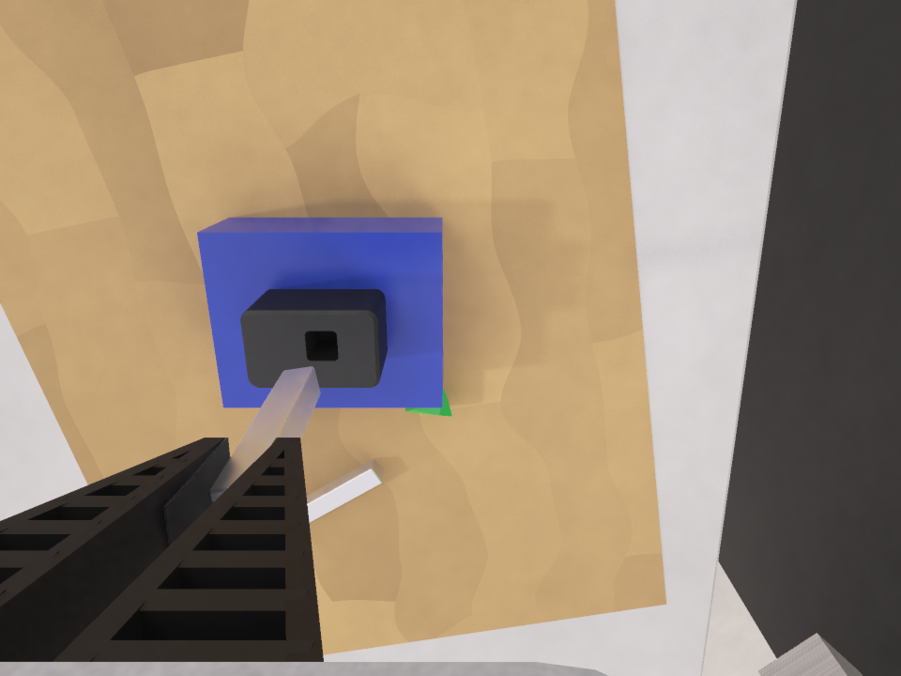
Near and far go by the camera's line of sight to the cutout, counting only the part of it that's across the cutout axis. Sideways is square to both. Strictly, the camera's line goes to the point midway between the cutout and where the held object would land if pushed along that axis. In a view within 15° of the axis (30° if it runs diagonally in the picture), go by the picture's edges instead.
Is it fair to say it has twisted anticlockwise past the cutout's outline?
Yes

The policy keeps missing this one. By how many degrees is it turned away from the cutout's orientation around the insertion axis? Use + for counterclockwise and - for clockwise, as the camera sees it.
8°

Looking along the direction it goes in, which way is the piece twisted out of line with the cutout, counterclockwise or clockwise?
It's twisted 8° counterclockwise out of line.

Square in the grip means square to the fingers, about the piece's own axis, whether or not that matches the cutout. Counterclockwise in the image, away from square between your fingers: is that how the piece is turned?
Yes
